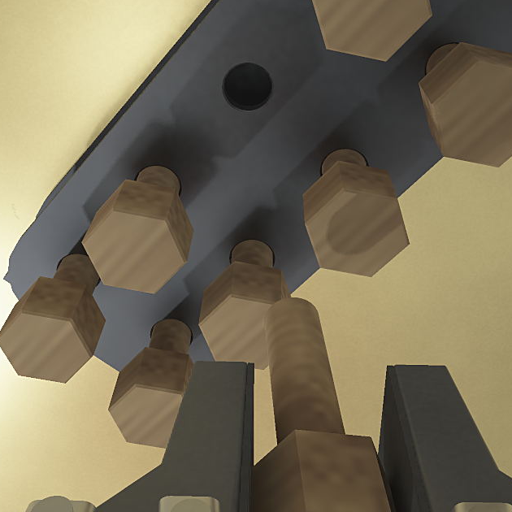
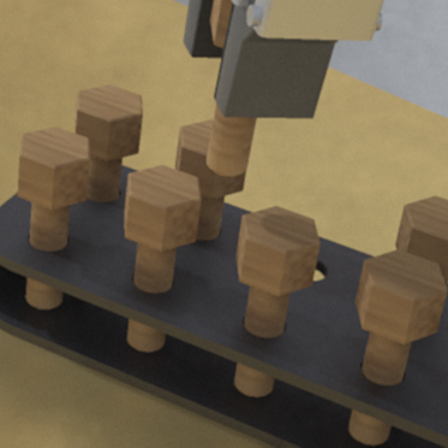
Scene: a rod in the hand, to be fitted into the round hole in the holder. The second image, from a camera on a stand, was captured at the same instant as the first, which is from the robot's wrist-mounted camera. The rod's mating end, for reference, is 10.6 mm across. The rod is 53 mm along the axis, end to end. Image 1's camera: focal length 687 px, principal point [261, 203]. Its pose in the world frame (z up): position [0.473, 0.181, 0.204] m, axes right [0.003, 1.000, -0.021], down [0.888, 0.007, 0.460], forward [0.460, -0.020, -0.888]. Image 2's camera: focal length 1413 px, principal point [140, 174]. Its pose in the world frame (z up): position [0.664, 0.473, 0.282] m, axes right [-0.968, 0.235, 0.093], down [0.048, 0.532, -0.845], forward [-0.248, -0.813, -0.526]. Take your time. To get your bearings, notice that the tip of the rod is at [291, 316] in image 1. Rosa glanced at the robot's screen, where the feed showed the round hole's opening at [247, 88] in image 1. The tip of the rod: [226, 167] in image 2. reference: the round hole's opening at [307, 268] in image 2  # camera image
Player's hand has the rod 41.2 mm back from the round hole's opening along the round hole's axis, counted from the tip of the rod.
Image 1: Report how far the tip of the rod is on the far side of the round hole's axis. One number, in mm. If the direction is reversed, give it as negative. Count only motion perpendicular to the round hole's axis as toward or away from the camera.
32
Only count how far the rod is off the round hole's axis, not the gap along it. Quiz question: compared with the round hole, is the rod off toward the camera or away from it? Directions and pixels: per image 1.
Away from it
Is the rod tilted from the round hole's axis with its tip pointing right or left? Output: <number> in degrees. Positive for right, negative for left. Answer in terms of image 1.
-4.6
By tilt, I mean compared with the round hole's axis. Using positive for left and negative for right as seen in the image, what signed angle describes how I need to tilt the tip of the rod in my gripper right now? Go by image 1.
-4.6°
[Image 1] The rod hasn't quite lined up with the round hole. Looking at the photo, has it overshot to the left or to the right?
It has overshot to the right.
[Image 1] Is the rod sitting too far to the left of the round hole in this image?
No
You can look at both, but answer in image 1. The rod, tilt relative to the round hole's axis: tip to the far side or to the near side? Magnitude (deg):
0.3° to the far side
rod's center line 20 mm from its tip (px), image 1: [302, 388]
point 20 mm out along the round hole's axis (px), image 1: [244, 119]
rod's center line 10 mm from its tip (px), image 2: [232, 135]
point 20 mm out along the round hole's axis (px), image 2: [319, 208]
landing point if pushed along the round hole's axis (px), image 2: [207, 296]
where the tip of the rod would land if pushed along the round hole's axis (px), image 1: [288, 214]
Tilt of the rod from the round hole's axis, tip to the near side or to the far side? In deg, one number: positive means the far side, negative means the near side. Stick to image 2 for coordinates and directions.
4.2
